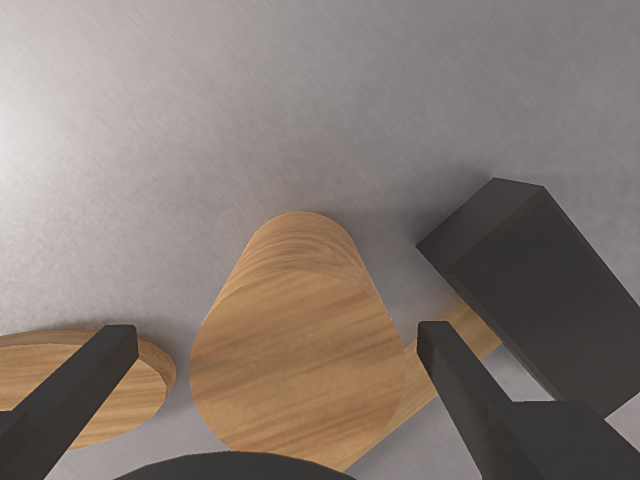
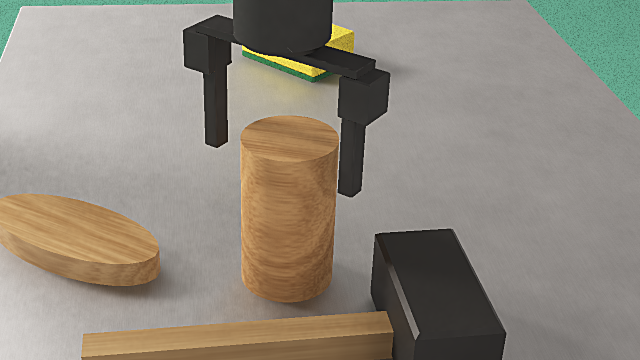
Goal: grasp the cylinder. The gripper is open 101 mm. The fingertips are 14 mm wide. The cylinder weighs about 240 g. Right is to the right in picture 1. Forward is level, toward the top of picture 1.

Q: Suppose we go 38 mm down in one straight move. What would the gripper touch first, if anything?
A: Nothing
